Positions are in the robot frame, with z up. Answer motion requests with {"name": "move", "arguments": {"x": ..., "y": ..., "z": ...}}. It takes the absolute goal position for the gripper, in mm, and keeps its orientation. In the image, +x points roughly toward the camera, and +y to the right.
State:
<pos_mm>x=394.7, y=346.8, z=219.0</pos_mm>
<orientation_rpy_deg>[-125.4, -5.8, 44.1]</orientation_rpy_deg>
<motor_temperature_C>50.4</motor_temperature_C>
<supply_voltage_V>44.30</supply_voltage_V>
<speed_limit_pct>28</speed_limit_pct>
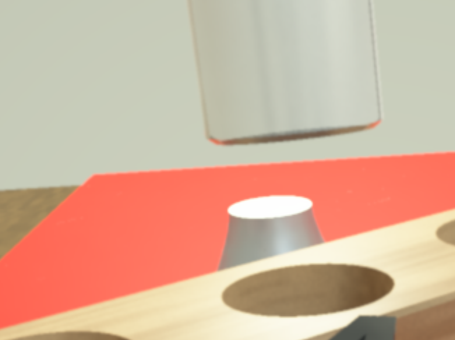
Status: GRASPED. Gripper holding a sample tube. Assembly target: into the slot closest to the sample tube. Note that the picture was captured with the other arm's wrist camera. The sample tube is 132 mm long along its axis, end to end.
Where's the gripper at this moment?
x=394.7, y=346.8, z=219.0
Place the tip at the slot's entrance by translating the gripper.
{"name": "move", "arguments": {"x": 394.8, "y": 346.7, "z": 195.0}}
